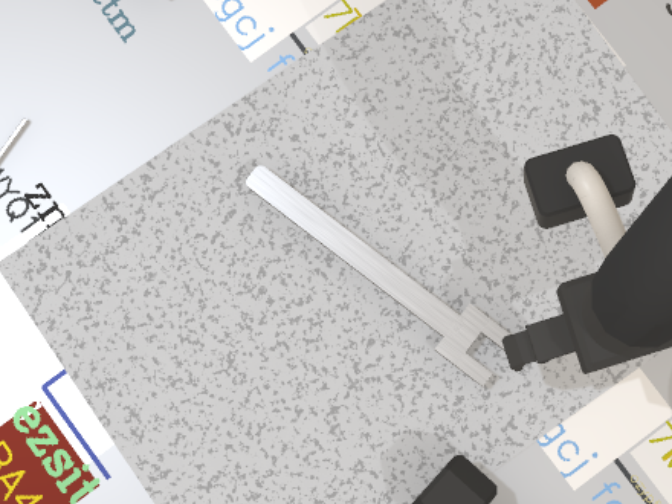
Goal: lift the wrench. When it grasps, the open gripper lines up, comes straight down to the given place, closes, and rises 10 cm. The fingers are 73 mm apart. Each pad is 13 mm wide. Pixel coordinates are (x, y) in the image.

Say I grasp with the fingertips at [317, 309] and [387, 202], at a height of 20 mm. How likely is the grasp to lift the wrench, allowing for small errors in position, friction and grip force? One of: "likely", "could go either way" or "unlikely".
unlikely
